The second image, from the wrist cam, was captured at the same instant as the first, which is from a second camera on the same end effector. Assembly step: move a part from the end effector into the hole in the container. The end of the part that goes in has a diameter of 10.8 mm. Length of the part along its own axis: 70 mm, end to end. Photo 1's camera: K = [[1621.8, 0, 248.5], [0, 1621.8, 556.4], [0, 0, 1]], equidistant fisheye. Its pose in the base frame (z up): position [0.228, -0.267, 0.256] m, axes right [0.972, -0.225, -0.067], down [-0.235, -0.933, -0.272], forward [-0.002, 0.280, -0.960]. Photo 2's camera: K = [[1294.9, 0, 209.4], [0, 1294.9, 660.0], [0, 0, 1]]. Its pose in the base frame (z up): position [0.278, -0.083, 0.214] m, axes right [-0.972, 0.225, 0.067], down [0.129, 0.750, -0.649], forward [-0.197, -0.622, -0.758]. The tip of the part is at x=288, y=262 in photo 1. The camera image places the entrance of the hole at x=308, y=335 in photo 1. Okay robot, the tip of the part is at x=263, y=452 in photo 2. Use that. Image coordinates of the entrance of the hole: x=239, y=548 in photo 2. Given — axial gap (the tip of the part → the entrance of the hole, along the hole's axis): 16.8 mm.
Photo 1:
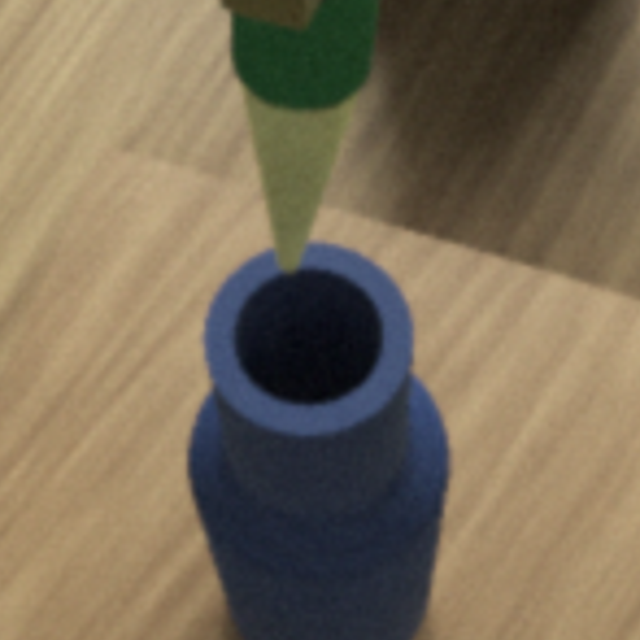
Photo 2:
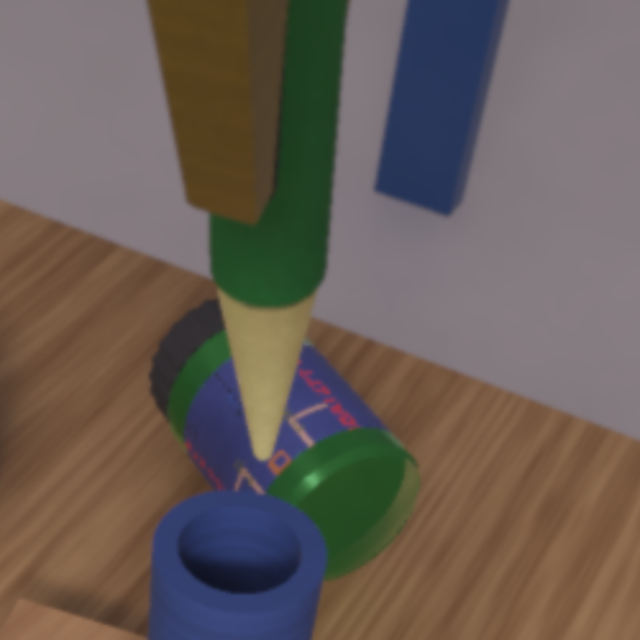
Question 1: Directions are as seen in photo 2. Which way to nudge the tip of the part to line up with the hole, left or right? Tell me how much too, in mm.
left, 1 mm
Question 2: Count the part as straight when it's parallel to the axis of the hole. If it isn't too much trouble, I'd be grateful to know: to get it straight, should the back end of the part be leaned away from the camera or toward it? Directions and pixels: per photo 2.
Away
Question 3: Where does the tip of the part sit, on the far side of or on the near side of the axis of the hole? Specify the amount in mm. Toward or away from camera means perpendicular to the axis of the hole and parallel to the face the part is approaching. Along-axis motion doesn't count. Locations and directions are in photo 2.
0 mm
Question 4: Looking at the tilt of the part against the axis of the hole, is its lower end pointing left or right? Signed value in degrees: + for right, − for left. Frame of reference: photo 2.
4
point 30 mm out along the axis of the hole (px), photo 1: x=297, y=203
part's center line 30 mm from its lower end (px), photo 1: x=302, y=51
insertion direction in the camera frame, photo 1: [0.07, 0.27, 0.96]
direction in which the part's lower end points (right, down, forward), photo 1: [-0.02, 0.44, 0.90]
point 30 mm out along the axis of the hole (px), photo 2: x=262, y=357
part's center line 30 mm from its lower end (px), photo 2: x=268, y=258
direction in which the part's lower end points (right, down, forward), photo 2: [0.02, 0.51, 0.86]
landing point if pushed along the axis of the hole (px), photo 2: x=250, y=552
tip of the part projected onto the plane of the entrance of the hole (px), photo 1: x=295, y=331
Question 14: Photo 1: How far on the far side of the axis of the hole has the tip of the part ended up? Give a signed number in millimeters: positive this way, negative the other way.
1
